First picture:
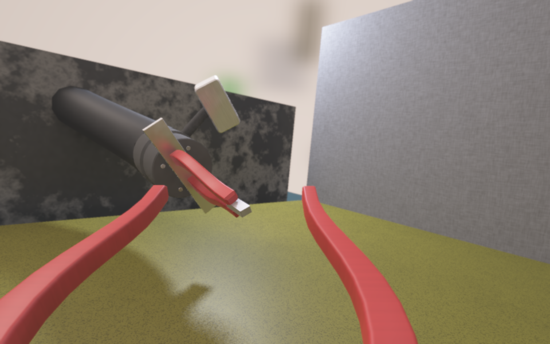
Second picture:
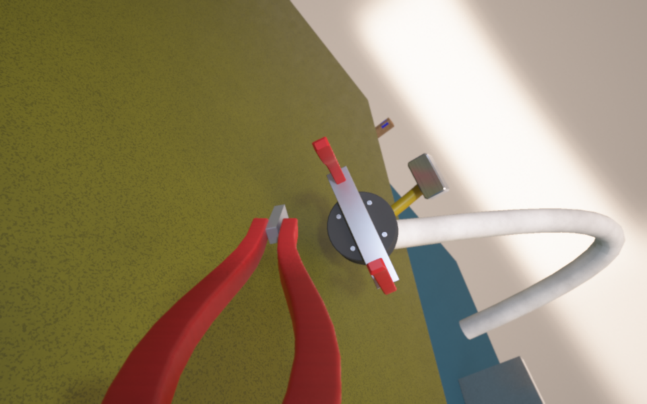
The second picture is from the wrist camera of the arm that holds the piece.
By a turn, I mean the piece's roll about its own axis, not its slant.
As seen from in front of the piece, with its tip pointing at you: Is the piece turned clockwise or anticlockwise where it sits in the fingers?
clockwise

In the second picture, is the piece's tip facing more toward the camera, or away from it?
away

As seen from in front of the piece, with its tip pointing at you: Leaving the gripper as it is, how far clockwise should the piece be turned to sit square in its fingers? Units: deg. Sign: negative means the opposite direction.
-12.9

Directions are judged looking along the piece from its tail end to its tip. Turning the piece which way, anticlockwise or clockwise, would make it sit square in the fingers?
clockwise
